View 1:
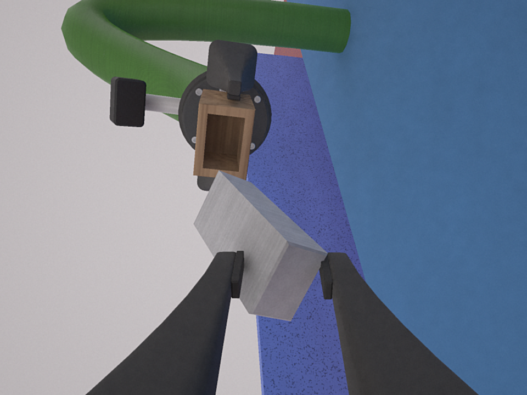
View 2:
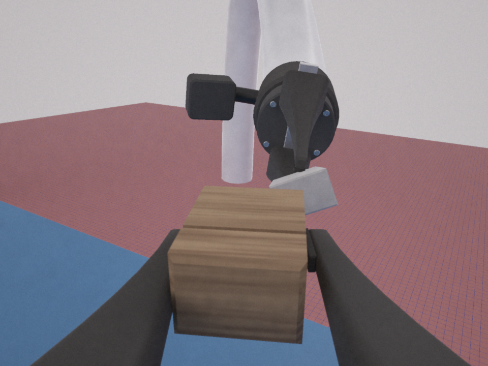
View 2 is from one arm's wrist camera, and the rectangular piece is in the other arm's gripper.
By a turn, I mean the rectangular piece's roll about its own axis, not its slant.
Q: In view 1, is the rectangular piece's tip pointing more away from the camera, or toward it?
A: away

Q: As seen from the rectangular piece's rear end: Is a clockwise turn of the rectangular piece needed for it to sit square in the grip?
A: no
